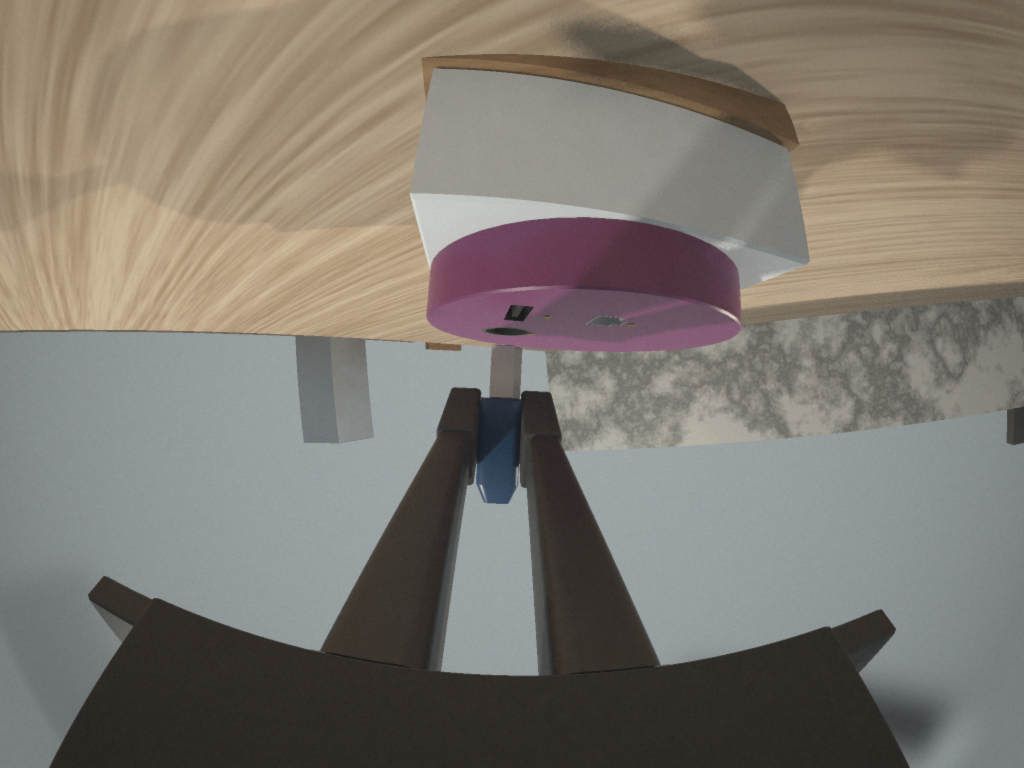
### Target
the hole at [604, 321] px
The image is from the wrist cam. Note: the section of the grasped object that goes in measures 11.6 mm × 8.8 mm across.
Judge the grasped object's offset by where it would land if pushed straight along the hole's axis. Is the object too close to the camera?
No.

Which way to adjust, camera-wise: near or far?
Near.

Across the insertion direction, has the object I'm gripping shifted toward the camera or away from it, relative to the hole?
It has shifted away from the camera.

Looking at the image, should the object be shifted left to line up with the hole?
No
